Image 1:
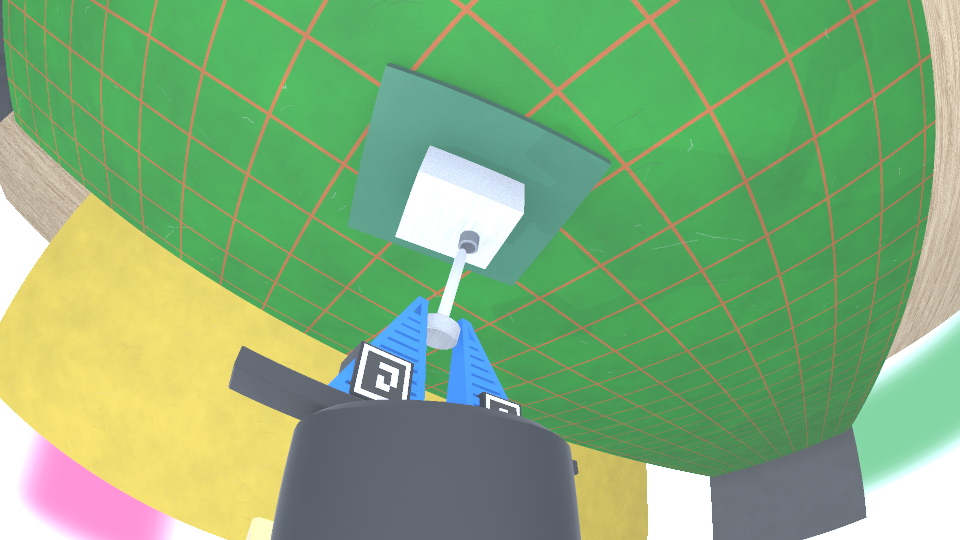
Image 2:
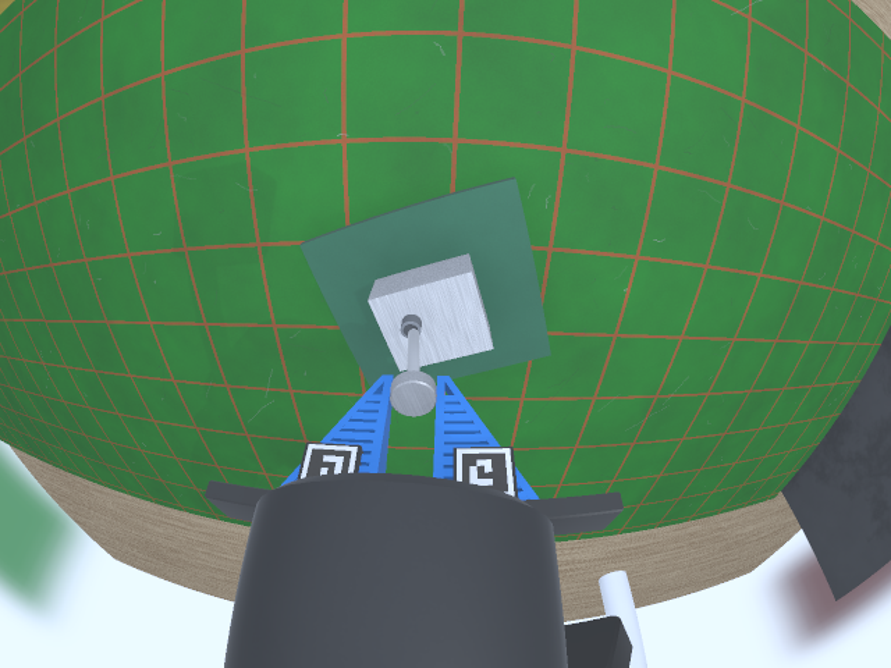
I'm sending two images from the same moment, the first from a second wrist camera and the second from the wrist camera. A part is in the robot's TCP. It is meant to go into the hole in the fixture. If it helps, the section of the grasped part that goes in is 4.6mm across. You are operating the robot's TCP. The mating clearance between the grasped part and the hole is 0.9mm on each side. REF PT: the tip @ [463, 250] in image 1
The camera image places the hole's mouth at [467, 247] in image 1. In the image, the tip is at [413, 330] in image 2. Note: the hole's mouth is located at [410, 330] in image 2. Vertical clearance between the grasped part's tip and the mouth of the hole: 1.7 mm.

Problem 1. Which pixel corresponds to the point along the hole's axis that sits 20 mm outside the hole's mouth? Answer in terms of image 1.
[461, 283]
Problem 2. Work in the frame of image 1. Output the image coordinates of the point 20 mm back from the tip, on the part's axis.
[452, 285]
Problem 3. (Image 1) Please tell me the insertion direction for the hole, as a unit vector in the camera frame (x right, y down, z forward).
[0.11, -0.75, 0.65]
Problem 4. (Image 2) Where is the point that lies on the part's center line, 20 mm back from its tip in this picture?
[413, 356]
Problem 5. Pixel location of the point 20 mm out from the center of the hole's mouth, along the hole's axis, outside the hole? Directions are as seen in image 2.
[406, 358]
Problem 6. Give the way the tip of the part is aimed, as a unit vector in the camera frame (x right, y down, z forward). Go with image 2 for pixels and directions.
[-0.08, -0.51, 0.86]
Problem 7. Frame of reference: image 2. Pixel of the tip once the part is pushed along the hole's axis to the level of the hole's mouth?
[414, 328]
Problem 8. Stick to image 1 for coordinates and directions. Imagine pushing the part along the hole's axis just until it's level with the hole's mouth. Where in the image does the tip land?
[463, 247]
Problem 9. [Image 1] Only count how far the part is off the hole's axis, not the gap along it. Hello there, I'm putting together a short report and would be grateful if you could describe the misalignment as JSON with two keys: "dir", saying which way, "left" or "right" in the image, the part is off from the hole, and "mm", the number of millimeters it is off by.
{"dir": "left", "mm": 1.9}
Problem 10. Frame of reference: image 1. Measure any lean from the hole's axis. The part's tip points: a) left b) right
b
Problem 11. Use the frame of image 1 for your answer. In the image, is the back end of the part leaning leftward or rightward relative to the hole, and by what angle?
Leftward, 4.6°
